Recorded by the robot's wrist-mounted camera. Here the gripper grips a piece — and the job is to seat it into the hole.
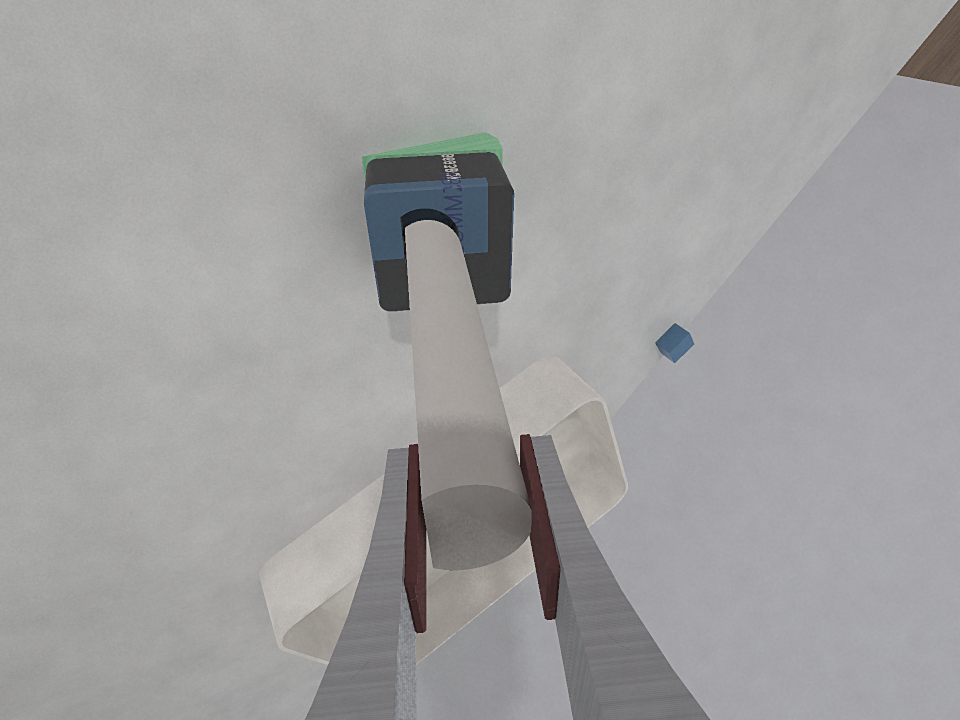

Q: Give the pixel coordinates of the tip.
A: [427, 252]
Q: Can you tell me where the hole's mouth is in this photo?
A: [425, 242]
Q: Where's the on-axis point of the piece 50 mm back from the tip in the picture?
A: [437, 325]
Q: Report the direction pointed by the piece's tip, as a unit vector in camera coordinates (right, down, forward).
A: [-0.13, -0.58, 0.80]
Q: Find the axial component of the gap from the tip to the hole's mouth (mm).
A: 16.2 mm
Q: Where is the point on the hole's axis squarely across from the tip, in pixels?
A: [427, 262]
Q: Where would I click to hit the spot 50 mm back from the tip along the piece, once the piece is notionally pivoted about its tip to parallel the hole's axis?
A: [438, 335]
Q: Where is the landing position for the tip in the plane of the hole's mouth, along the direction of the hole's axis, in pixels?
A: [425, 232]
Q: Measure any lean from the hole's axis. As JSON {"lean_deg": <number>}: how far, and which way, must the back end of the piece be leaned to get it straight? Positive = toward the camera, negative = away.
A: {"lean_deg": -4}
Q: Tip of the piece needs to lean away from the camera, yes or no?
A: No
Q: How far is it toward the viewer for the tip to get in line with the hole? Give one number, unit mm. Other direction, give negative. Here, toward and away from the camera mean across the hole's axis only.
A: -4.0
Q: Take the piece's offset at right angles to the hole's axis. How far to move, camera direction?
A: 4.0 mm away from the camera.
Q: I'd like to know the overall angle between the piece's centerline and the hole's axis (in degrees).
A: 4°
